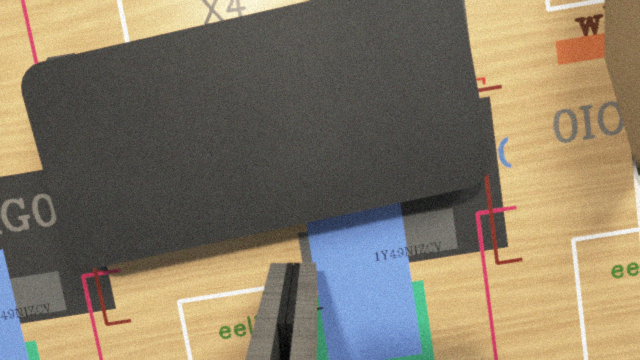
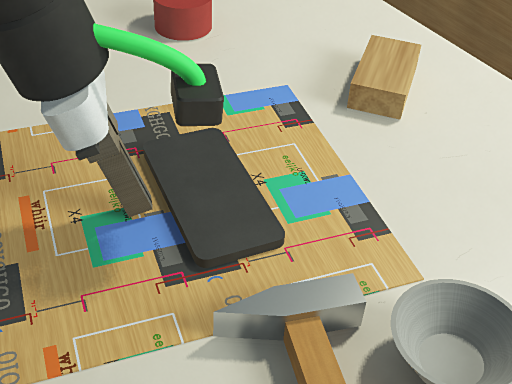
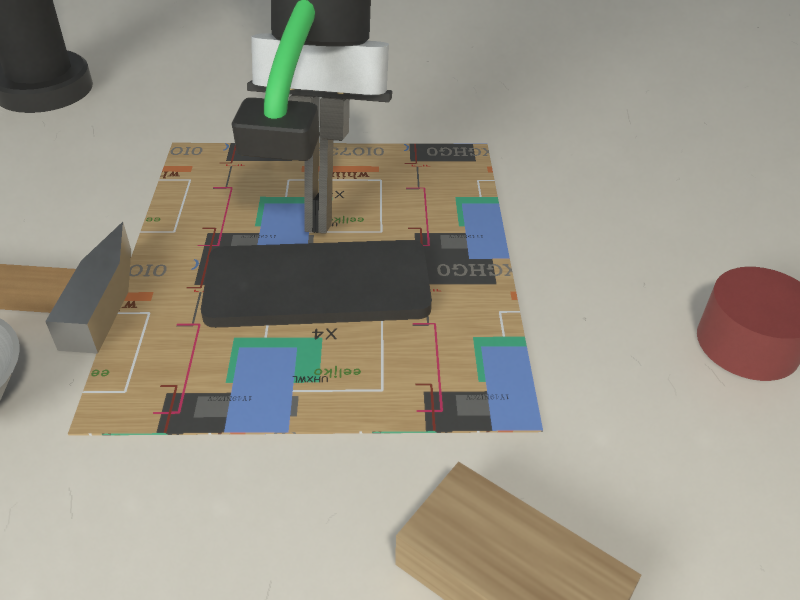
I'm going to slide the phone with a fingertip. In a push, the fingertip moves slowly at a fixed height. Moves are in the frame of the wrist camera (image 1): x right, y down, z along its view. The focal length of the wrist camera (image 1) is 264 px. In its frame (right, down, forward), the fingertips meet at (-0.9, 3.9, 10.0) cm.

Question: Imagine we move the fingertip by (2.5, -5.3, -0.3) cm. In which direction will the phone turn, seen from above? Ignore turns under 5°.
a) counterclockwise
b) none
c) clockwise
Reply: a

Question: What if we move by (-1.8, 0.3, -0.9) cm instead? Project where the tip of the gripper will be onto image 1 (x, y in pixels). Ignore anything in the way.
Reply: (238, 302)
